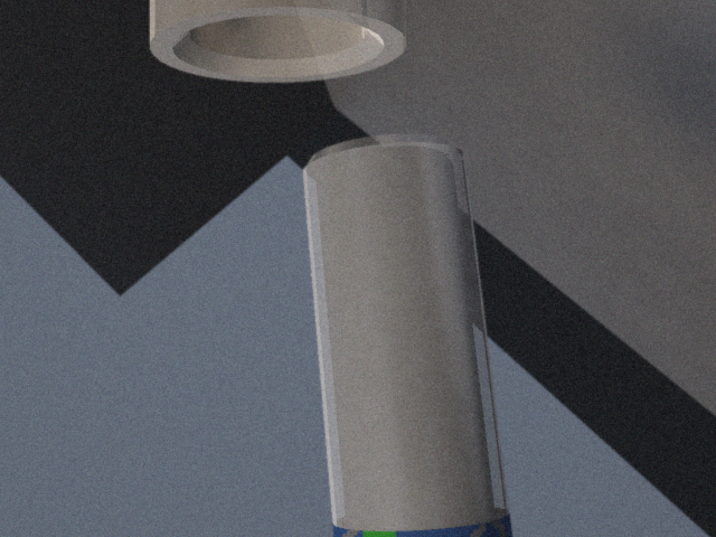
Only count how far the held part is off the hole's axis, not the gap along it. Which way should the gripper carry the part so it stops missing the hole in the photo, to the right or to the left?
It should carry it to the left.
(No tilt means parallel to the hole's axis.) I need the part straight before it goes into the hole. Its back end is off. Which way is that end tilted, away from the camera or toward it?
Toward the camera.
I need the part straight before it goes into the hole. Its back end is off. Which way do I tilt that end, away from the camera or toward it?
Away from the camera.
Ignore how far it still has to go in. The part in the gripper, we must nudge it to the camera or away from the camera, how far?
To the camera, 6.4 mm.
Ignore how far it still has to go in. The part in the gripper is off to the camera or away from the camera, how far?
Away from the camera, 6.4 mm.
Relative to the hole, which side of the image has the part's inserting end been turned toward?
Left
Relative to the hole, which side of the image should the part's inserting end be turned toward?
Right
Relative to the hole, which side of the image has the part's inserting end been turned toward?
Left
